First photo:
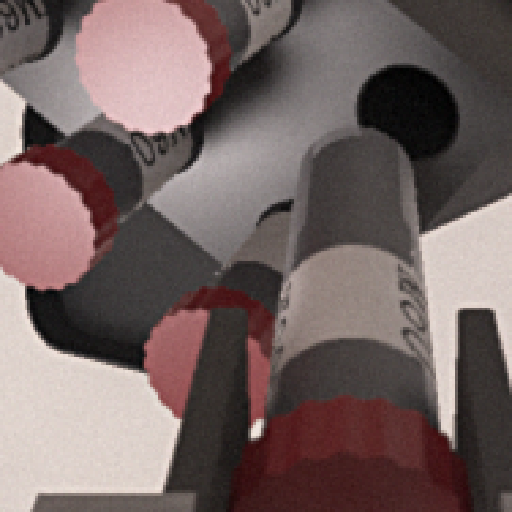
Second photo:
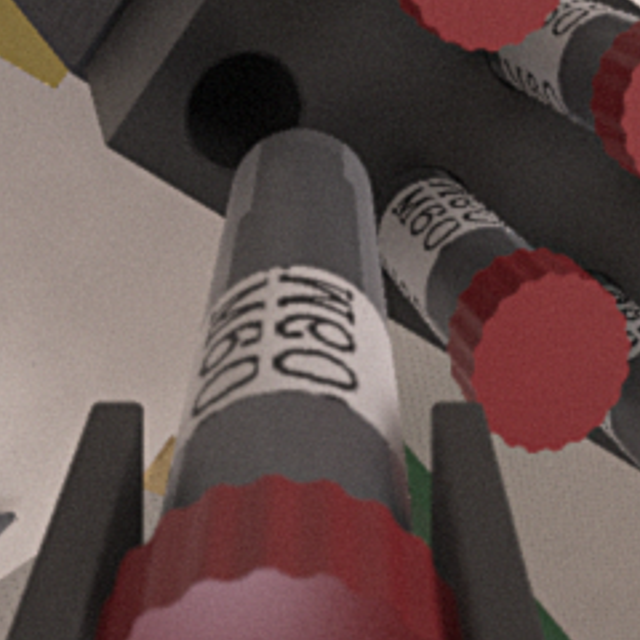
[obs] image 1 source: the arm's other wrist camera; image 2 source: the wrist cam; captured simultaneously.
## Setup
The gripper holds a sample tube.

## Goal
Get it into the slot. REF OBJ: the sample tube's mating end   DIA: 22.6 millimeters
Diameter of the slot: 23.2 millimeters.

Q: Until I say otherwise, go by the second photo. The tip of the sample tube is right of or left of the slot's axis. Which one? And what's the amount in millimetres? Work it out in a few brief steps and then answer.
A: Leading end at (301, 197), slot at (245, 112)
Gap along the axis ≈ 40.7 mm
Pushed straight in, it lands at (246, 121)
Its miss has a component of 0.7 px right
Scale that way ≈ 4.94 px/mm
Offset = 0.7 / 4.94 = 0.1 mm
Answer: 0.1 mm right

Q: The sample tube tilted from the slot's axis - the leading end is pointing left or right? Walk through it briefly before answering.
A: Leading end at (301, 197)
50 mm back along its center line: (293, 368)
If it were straight, that would be at (416, 355)
The difference has a component of 118.8 px left
At about 8.35 px/mm, that's 118.8 / 8.35 = 14.2 mm
Its tail end leans asin(14.2 / 50) = 16° that way, so its leading end points right
Answer: Right

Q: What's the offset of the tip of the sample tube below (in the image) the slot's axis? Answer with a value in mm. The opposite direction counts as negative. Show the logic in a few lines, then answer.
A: Leading end at (301, 197), slot at (245, 112)
Gap along the axis ≈ 40.7 mm
Pushed straight in, it lands at (246, 121)
Its miss has a component of 8.9 px down in the image
Scale that way ≈ 5.04 px/mm
Offset = 8.9 / 5.04 = 1.8 mm
Answer: 1.8

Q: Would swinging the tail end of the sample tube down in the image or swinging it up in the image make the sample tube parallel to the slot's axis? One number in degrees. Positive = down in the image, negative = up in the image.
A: 0

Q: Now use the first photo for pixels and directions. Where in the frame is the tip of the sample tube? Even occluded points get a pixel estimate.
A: (355, 178)

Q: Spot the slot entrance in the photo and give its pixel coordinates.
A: (407, 115)

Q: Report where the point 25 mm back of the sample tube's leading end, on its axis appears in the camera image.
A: (354, 238)

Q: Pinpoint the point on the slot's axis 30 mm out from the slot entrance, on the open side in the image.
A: (371, 165)

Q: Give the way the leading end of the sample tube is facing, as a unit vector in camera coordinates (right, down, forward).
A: [0.00, -0.25, 0.97]

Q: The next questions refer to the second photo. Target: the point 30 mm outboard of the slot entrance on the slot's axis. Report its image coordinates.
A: (283, 163)

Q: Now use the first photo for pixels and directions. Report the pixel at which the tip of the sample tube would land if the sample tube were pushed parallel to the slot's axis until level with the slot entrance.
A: (406, 107)

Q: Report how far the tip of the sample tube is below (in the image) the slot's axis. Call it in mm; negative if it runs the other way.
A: -1.8
